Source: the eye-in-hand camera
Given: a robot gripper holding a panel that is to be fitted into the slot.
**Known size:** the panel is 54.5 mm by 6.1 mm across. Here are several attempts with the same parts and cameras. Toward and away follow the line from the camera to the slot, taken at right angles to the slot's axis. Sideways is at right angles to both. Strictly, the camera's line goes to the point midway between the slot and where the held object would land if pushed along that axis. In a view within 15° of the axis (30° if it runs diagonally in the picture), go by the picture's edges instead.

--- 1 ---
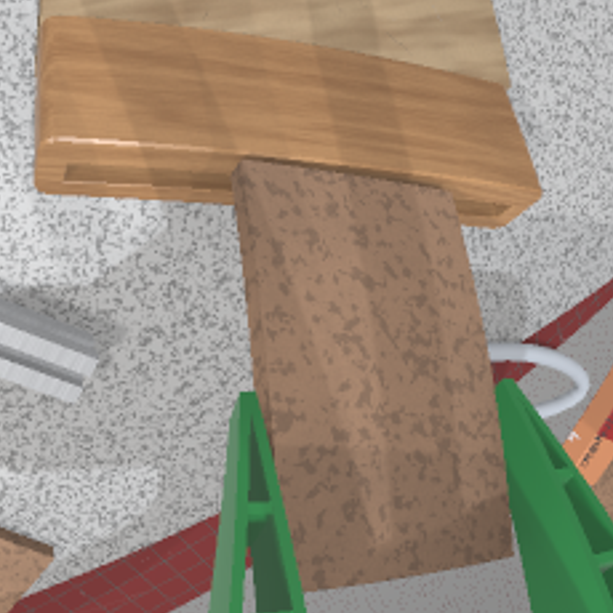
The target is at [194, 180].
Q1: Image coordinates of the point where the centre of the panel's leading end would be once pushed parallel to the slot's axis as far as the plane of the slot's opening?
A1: [347, 171]

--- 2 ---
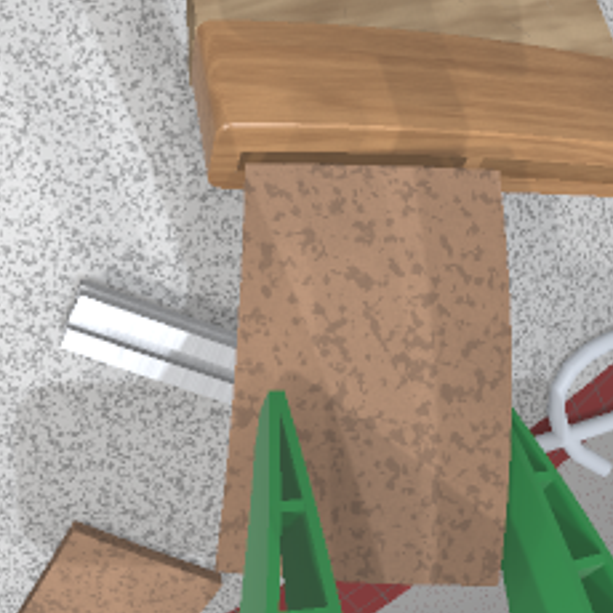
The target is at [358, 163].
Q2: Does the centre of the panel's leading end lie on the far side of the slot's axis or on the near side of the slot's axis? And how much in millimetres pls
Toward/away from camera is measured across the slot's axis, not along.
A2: 7 mm to the near side
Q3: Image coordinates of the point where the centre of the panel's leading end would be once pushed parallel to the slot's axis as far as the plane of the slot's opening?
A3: [364, 142]

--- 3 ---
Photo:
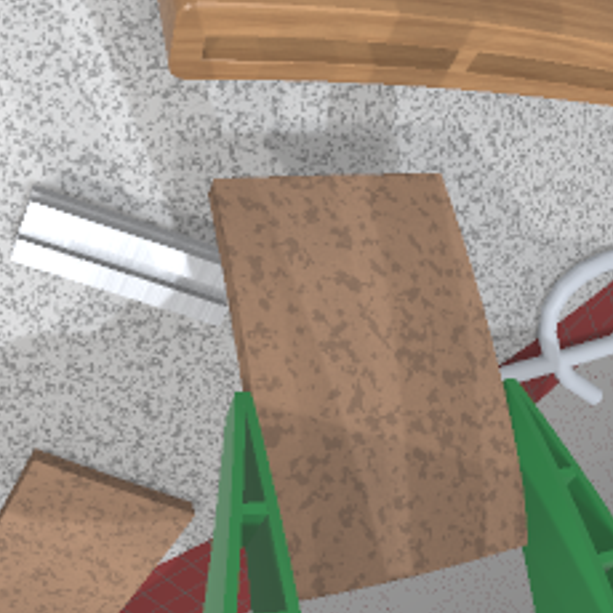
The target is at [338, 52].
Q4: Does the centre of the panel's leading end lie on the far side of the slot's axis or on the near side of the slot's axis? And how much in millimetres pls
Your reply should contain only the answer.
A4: 21 mm to the far side
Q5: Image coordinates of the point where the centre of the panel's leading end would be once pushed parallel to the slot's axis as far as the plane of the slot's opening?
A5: [315, 118]

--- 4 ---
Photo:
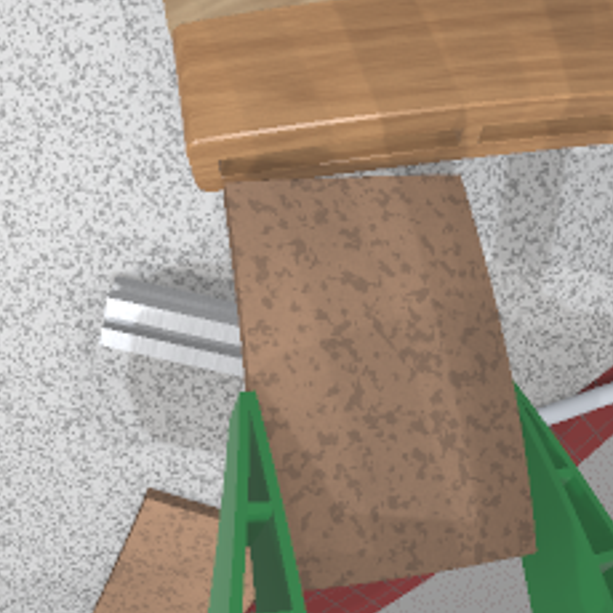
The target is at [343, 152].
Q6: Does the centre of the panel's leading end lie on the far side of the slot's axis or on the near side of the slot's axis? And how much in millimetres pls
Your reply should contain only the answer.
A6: 3 mm to the far side
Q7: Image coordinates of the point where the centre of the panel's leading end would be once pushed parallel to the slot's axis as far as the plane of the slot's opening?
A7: [340, 160]
